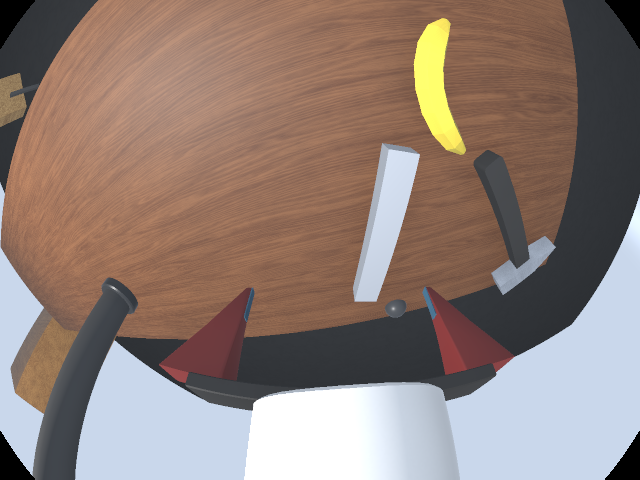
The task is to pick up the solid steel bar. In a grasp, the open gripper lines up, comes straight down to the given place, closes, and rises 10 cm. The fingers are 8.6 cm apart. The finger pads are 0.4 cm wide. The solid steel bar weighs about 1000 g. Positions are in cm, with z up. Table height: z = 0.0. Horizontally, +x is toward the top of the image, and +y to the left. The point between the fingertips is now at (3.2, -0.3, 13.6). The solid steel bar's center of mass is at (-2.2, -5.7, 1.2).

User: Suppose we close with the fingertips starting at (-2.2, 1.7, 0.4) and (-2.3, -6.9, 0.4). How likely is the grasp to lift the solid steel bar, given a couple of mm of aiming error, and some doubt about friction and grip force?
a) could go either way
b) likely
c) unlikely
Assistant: a
